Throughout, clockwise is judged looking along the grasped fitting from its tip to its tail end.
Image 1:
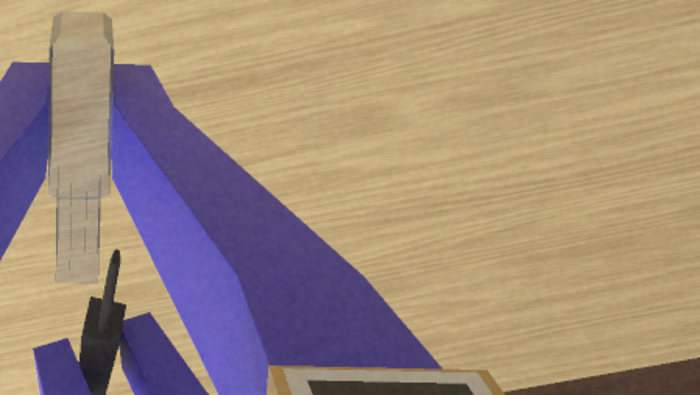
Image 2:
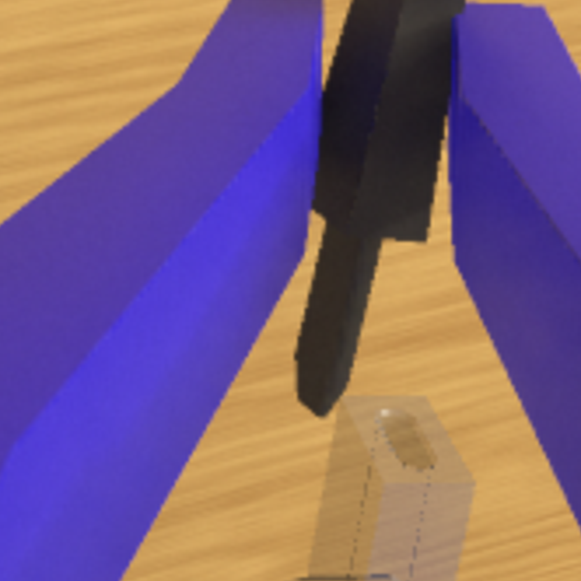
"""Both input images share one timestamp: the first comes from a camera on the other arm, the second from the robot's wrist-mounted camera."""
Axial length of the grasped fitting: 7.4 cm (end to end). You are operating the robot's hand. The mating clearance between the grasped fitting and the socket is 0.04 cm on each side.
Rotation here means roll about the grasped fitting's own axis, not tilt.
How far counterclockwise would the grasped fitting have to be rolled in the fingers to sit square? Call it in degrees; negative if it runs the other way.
28
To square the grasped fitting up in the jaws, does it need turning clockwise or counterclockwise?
Counterclockwise
